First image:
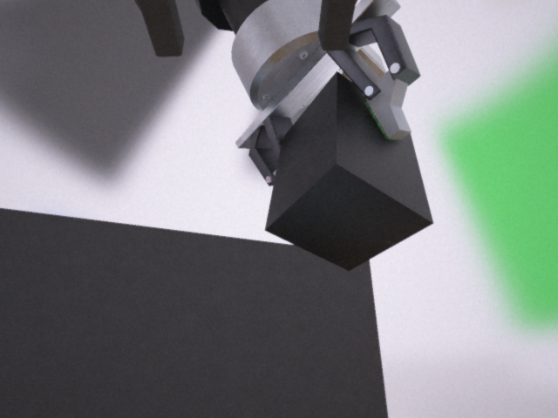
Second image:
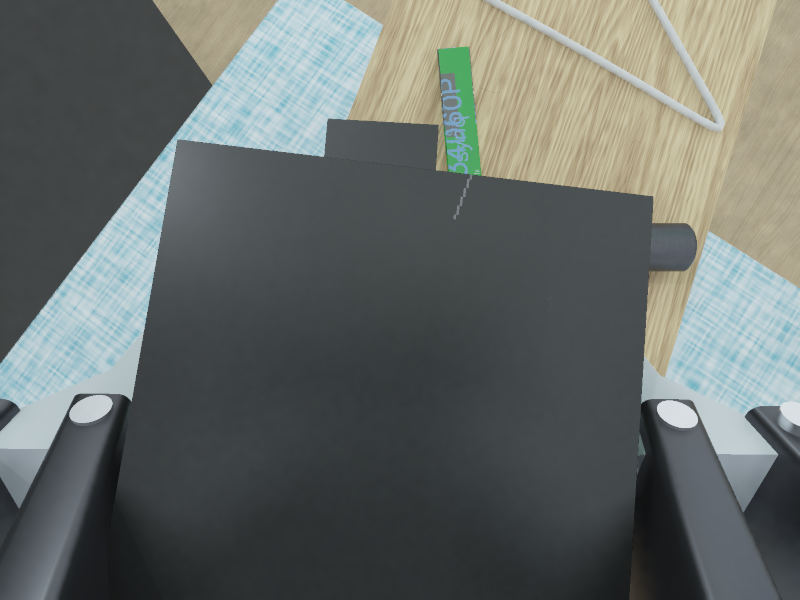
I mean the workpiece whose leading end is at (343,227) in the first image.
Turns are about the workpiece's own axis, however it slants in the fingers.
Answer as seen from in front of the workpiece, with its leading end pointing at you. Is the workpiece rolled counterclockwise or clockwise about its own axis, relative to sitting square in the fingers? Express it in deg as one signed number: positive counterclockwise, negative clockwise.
6.0
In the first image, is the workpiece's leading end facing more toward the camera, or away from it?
Toward
